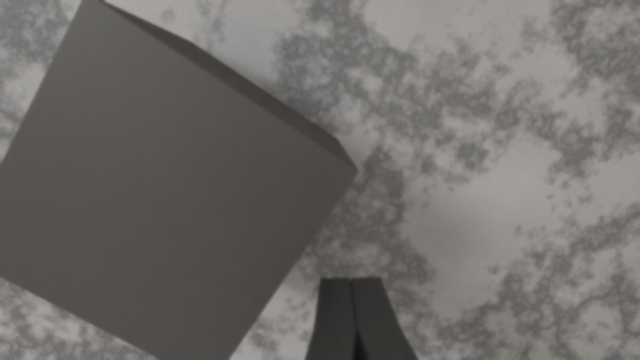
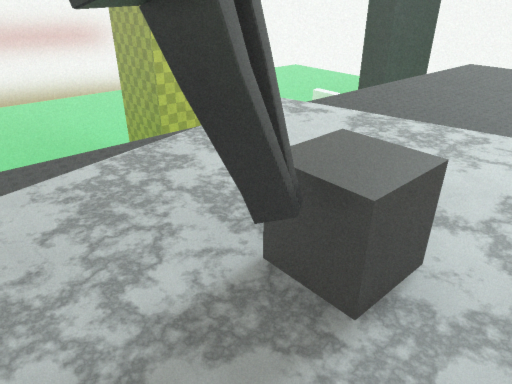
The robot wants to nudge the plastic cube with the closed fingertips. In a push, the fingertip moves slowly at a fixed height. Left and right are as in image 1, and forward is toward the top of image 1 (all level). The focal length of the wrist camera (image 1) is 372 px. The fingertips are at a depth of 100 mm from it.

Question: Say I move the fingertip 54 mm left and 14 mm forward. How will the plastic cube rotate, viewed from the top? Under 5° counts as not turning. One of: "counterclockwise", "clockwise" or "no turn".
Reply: clockwise
